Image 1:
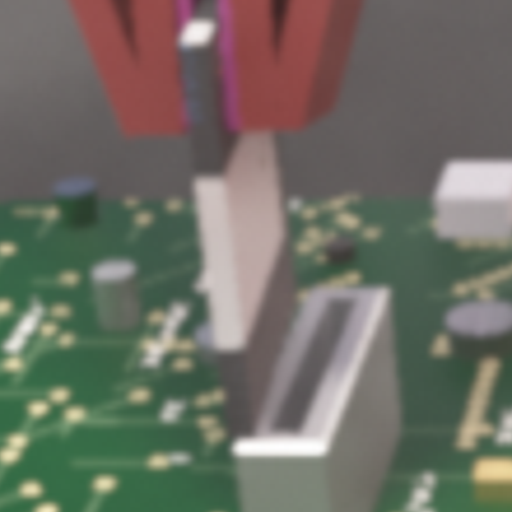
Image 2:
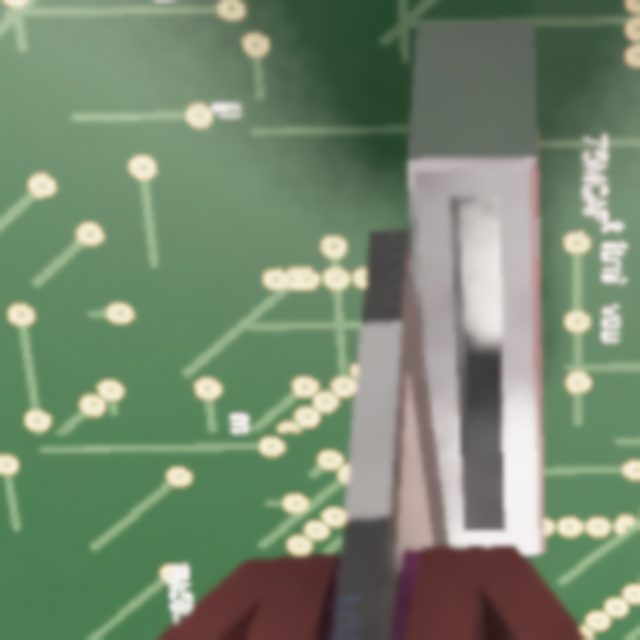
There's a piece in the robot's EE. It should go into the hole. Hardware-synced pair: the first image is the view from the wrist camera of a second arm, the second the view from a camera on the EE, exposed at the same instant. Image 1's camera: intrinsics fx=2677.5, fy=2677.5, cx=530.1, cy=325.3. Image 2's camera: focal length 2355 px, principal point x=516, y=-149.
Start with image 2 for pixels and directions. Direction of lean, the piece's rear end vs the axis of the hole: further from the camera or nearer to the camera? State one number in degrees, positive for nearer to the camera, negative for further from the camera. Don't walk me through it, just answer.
0
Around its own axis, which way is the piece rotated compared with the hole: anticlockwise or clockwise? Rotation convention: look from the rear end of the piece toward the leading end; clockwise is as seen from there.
anticlockwise
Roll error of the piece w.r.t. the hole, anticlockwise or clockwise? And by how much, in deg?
anticlockwise, 4°
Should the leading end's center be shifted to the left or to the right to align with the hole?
right
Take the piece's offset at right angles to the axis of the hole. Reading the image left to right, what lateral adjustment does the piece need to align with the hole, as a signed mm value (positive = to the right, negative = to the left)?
+3.7 mm
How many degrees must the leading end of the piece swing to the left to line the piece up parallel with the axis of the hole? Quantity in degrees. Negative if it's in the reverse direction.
0
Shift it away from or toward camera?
Toward
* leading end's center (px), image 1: x=264, y=369
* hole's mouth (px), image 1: x=315, y=361
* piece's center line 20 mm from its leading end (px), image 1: x=237, y=137
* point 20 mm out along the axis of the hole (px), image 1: x=291, y=130
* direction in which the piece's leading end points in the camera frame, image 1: [0.06, 0.90, 0.43]
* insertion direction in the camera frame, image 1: [0.06, 0.90, 0.43]
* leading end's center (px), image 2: x=412, y=397
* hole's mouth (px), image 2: x=479, y=371
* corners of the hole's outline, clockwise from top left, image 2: x=449, y=196, x=497, y=195, x=507, y=531, x=463, y=532
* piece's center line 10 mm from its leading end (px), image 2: x=404, y=526
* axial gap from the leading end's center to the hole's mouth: 0.1 mm
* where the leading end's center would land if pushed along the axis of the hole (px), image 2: x=412, y=395
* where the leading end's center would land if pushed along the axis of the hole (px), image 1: x=264, y=371
